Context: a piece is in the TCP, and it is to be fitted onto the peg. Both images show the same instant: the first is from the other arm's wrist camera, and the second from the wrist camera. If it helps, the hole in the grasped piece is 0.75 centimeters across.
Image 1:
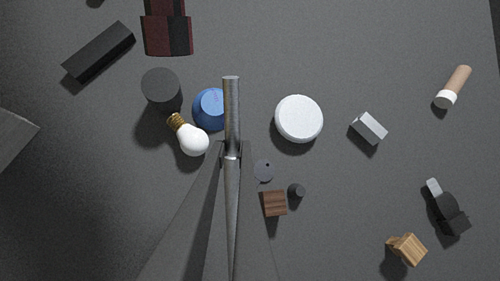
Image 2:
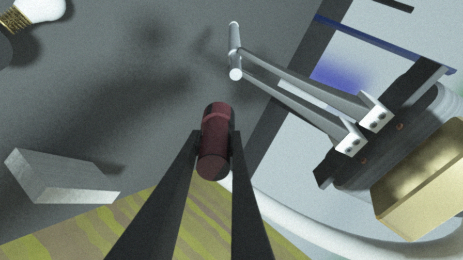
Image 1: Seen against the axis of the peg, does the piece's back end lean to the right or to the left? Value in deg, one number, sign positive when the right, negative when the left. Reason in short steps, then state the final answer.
Leading end at (170, 54)
10 mm back along its center line: (166, 25)
If it were straight, that would be at (166, 25)
The difference has a component of 0.2 px to the right
At about 2.82 px/mm, that's 0.2 / 2.82 = 0.1 mm
Its back end leans asin(0.1 / 10) = 1° that way, so its leading end points to the left
So: 1
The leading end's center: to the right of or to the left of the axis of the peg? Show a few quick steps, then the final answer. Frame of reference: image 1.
Leading end at (170, 54), peg at (230, 77)
Gap along the axis ≈ 9.1 mm
Pushed straight on, it lands at (172, 78)
Its miss has a component of 58.0 px to the left
Scale that way ≈ 2.55 px/mm
Offset = 58.0 / 2.55 = 22.7 mm
So: Left
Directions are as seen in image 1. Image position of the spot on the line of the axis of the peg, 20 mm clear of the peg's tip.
(229, 23)
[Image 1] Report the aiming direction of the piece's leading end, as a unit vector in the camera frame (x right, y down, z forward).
[-0.01, 0.92, 0.40]
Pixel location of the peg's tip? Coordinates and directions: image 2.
(235, 74)
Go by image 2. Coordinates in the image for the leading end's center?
(219, 115)
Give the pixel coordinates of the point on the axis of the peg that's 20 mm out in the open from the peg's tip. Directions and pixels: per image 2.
(236, 89)
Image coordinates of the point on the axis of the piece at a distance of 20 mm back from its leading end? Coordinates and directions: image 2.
(216, 134)
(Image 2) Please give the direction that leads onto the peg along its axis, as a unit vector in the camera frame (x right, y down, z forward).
[0.00, -0.54, 0.84]
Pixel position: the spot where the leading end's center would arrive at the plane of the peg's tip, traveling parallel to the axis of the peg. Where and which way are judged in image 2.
(219, 108)
